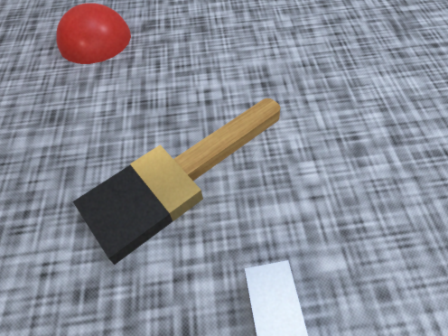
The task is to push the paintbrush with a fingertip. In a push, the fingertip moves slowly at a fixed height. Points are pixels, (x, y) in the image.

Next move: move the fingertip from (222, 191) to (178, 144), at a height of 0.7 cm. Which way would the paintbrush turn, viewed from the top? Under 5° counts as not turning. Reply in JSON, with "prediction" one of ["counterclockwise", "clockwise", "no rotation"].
{"prediction": "counterclockwise"}
